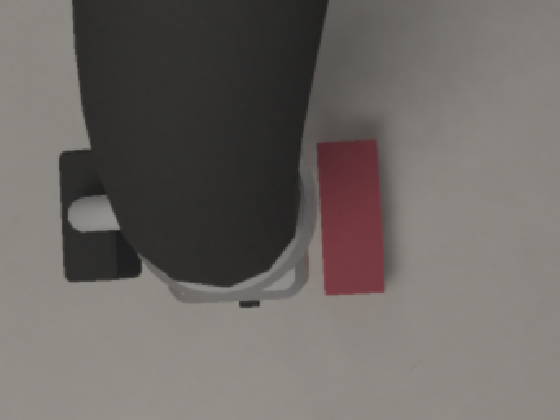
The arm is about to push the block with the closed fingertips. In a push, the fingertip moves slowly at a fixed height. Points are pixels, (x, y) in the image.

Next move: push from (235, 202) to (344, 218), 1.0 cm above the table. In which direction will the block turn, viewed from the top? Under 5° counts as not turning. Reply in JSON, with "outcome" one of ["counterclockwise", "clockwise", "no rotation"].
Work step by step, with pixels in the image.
In the image, it goes mostly right.
The center of mass is at (350, 217).
The push's line passes through the center of mass.
Pushing right, through the center of mass, slides it with almost no turn.
Answer: {"outcome": "no rotation"}
